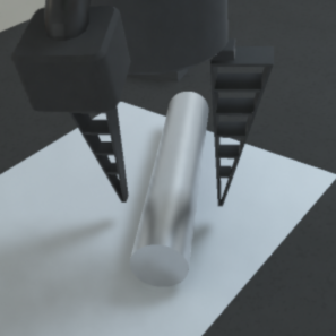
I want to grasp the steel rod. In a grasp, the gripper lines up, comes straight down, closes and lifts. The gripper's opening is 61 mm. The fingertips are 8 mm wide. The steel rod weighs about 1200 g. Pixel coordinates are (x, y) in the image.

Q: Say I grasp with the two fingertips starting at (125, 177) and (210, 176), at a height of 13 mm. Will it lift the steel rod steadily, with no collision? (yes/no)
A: yes
